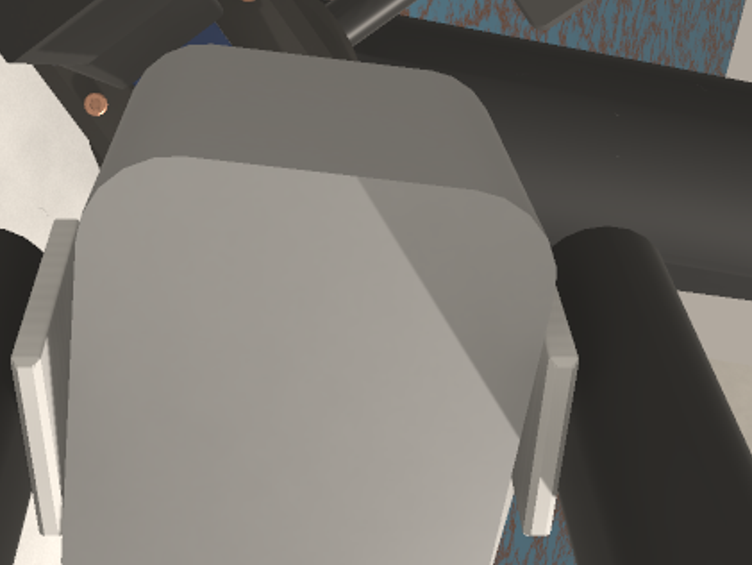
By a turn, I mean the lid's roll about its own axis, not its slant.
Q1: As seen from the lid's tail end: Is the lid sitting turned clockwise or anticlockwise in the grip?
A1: clockwise
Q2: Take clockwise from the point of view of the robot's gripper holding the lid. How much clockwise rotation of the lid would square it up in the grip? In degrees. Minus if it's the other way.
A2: -7
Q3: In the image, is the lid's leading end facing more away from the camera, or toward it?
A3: away
